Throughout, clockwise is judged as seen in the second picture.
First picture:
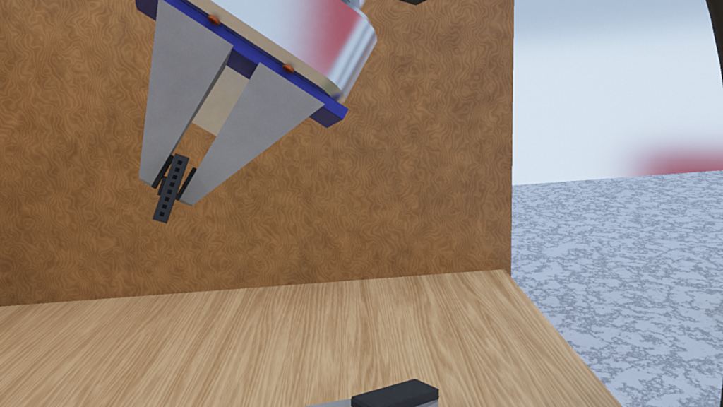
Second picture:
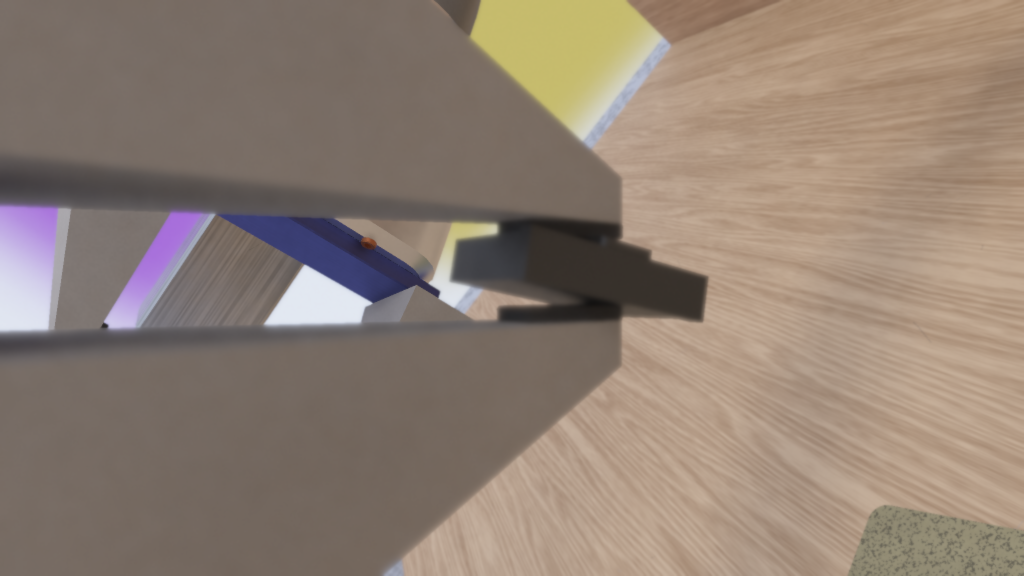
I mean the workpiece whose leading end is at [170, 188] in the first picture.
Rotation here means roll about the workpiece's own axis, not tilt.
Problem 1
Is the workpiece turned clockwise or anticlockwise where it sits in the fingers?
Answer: Clockwise
